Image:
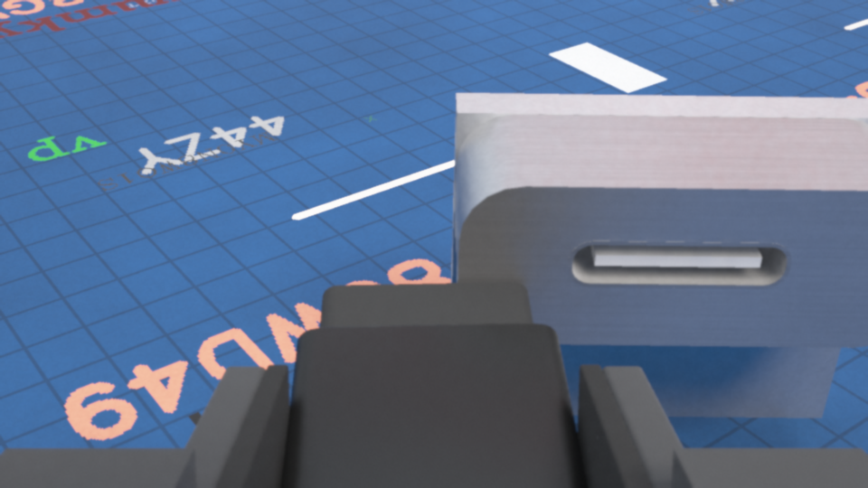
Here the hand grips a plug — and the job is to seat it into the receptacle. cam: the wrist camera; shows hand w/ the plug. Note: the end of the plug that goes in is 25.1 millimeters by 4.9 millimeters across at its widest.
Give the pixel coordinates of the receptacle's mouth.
[679, 265]
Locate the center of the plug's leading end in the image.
[425, 298]
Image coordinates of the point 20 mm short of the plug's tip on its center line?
[430, 411]
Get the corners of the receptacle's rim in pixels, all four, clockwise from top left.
[574, 244], [790, 247], [781, 285], [571, 282]
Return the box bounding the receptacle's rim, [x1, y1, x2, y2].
[571, 244, 790, 285]
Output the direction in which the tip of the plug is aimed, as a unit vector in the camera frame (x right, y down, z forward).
[-0.03, -0.57, 0.82]
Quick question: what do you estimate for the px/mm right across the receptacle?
8.5
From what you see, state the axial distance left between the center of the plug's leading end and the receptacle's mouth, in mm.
1
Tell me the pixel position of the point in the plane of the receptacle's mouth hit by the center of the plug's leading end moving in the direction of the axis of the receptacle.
[425, 295]
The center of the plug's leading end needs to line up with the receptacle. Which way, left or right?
Right
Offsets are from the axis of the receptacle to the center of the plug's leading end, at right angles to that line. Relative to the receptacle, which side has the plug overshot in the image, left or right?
Left
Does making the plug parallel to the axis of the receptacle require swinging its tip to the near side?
No
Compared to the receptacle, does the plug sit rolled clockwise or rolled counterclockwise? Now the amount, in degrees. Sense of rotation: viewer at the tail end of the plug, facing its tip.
0.8° counterclockwise
